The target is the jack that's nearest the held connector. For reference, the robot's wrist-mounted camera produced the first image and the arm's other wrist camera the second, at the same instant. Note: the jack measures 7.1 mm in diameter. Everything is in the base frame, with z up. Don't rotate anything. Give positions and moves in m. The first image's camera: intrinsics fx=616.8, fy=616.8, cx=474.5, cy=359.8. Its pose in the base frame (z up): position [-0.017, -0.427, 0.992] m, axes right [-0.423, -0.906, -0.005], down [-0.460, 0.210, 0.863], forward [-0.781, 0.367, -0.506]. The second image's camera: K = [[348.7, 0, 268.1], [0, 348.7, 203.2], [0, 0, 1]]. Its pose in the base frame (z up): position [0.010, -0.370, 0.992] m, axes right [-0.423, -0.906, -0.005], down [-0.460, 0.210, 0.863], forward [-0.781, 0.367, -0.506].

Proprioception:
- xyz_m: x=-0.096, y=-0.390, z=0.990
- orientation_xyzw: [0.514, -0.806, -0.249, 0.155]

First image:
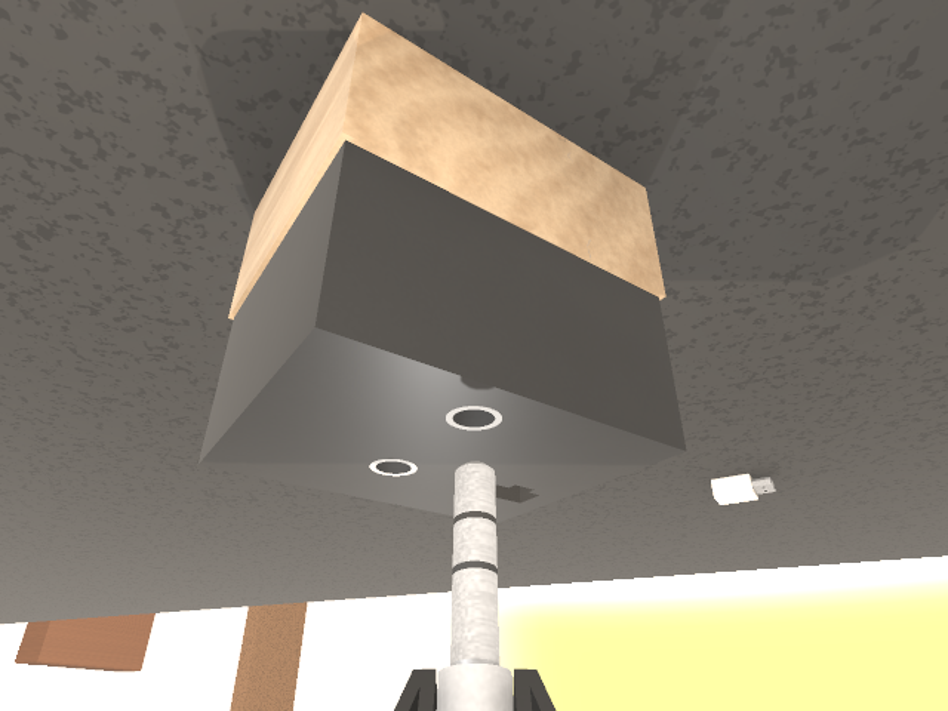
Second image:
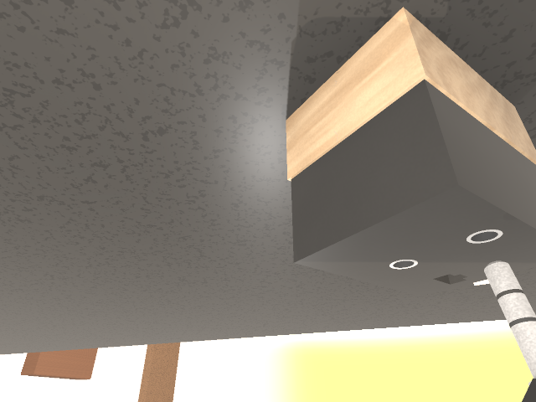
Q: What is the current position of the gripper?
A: x=-0.096, y=-0.390, z=0.990
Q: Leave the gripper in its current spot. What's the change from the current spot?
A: x=0.000, y=0.000, z=0.000
